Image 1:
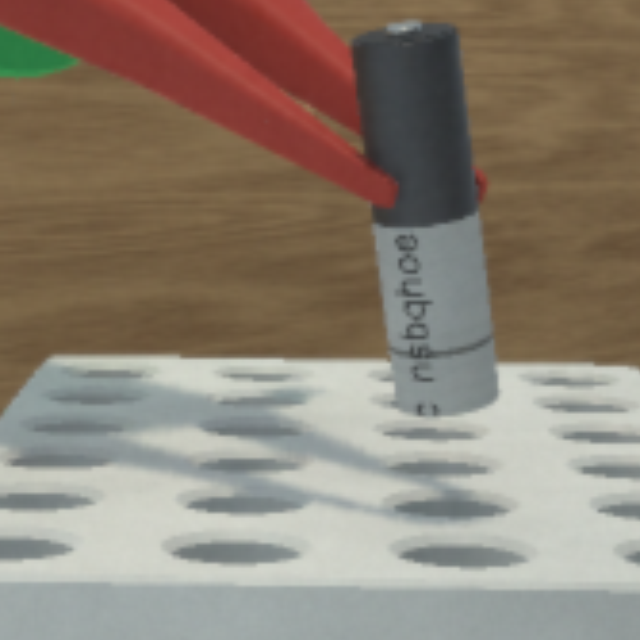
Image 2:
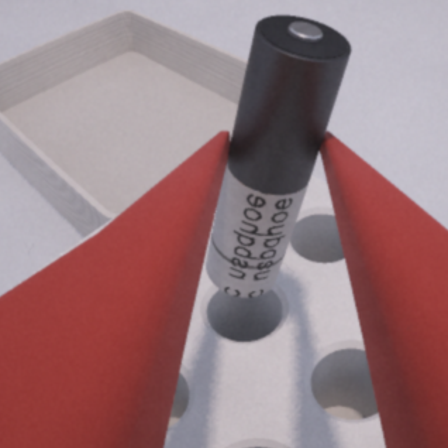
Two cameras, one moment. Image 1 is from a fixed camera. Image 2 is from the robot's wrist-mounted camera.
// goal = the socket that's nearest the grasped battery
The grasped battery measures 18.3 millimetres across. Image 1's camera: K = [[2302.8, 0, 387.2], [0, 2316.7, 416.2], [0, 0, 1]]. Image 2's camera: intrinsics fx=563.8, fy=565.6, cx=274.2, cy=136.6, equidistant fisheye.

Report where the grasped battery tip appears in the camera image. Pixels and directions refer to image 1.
[448, 401]
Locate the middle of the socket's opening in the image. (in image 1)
[450, 502]
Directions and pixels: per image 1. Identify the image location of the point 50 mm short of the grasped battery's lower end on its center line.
[414, 121]
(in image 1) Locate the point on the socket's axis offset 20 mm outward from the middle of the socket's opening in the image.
[454, 390]
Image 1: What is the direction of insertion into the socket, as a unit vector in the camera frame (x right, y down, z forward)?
[-0.02, 0.99, 0.17]
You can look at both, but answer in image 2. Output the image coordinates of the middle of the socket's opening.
[244, 307]
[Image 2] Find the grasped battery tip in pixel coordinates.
[241, 269]
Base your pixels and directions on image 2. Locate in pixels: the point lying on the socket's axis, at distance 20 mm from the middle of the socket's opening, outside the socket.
[241, 260]
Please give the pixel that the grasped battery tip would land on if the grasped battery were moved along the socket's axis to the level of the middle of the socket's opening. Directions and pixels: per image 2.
[244, 311]
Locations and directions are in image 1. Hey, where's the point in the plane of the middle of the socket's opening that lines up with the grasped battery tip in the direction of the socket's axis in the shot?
[445, 501]
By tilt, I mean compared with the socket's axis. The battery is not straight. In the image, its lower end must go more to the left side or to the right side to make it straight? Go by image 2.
right
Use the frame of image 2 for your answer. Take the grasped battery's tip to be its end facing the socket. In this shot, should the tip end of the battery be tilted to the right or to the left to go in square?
It should be tilted to the right.
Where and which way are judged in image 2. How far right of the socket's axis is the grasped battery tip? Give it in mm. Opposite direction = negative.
-0.1
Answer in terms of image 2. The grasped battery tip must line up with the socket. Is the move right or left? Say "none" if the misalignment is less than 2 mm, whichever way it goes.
none
